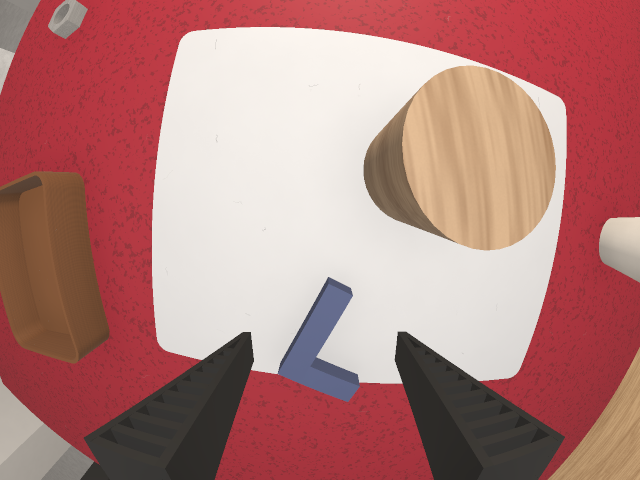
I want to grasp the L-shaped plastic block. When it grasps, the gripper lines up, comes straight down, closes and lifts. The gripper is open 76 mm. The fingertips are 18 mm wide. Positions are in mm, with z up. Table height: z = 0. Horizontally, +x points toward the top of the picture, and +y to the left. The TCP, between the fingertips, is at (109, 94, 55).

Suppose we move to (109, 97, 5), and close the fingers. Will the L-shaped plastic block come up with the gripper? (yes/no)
yes

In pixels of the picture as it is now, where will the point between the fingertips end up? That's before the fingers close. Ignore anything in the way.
(320, 311)

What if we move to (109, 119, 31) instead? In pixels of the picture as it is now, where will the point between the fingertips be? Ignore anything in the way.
(283, 327)

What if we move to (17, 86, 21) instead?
(334, 424)

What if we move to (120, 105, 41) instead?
(305, 319)
